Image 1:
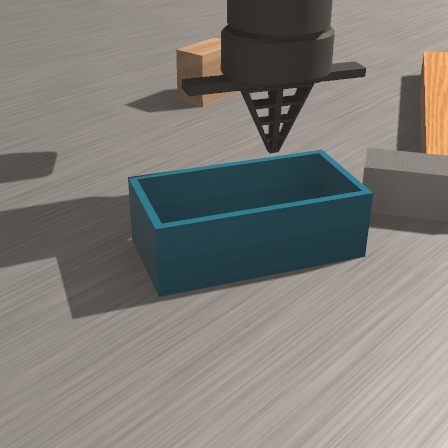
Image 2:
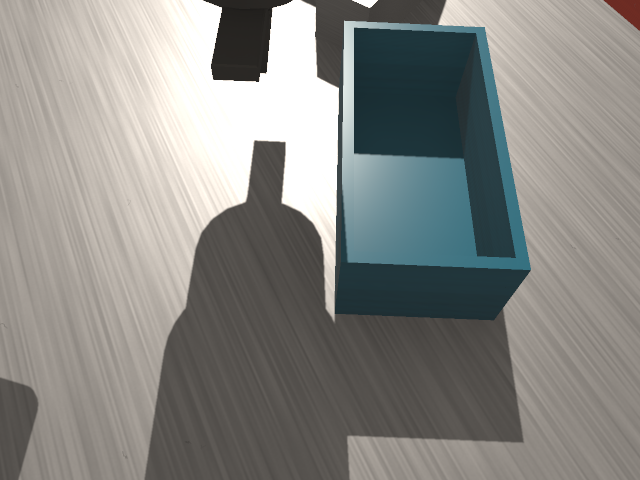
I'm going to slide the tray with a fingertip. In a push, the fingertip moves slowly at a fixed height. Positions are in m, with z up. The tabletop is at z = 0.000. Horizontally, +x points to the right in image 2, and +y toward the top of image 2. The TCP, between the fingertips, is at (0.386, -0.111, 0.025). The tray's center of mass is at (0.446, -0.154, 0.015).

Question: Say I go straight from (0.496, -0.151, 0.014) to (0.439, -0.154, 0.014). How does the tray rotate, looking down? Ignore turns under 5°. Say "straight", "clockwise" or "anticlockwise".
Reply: straight
